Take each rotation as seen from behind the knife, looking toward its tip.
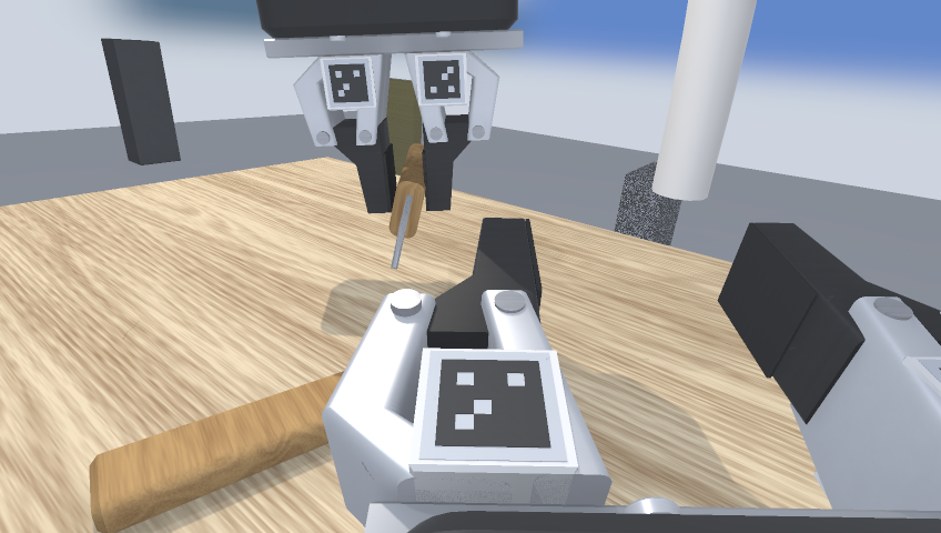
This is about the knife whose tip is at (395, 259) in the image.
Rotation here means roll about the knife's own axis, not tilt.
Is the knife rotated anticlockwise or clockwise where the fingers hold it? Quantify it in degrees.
Anticlockwise, 16°
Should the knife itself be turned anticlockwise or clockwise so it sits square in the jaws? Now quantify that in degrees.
Clockwise, 16°
